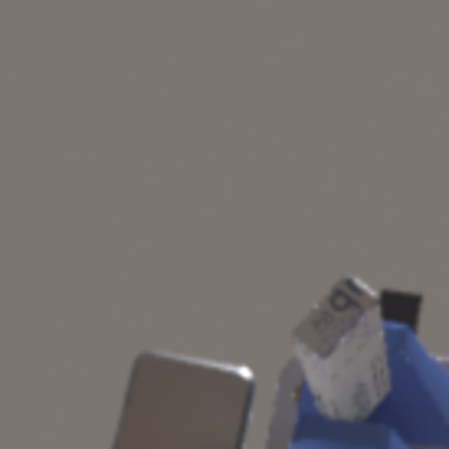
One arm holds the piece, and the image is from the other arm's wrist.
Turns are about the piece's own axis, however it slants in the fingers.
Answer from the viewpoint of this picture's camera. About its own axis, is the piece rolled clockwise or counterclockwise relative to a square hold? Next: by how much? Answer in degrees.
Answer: clockwise, 30.9°
